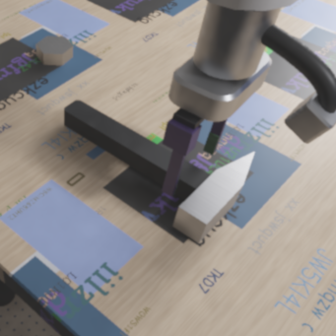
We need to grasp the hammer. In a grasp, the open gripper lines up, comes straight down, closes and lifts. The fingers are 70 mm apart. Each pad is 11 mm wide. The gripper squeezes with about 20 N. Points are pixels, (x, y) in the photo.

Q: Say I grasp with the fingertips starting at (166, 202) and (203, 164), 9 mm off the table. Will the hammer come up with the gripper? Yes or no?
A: Yes
